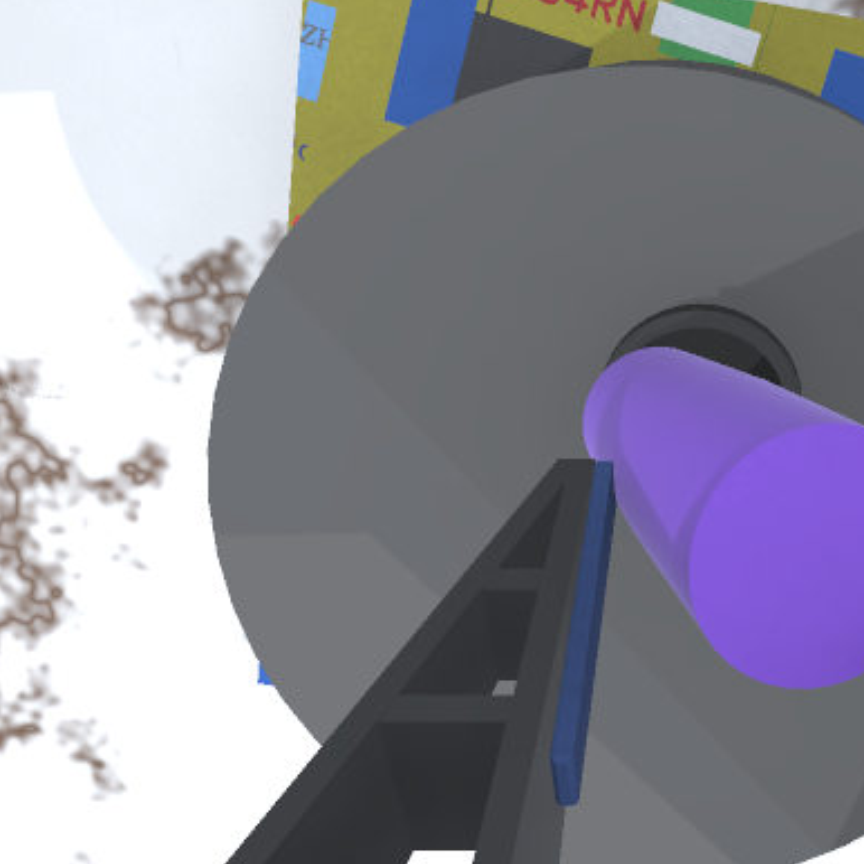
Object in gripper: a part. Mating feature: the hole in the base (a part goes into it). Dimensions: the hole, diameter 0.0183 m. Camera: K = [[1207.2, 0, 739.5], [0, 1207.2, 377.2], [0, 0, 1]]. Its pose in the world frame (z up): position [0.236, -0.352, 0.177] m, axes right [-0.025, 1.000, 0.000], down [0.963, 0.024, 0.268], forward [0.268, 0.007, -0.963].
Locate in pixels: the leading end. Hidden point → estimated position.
(656, 420)
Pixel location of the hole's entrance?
(699, 412)
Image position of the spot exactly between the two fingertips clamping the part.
(740, 481)
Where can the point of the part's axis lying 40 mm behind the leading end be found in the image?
(800, 540)
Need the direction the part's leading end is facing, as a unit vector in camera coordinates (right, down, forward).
[-0.32, -0.18, 0.93]
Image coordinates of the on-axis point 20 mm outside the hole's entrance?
(692, 478)
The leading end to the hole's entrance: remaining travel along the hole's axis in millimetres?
3.6 mm
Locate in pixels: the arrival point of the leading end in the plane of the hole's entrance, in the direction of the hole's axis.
(658, 410)
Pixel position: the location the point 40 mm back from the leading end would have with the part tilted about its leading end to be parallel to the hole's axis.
(619, 592)
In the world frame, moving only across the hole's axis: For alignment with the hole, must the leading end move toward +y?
yes
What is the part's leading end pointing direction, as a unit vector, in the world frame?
[0.08, -0.32, -0.94]
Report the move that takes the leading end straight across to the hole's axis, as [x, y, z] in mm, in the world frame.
[0.1, 4.3, 0.0]
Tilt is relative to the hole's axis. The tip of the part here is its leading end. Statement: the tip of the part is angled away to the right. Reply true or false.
false
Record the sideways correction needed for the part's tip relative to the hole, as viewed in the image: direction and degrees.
Right, 18°
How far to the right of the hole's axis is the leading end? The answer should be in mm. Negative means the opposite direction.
-4.3
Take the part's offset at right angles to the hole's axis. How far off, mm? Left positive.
4.3 mm
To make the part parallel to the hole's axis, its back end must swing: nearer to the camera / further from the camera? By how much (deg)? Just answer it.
further, 8°
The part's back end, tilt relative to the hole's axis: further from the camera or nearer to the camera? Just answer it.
nearer
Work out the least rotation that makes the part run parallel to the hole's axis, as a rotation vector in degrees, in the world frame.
[19, 5, 0]
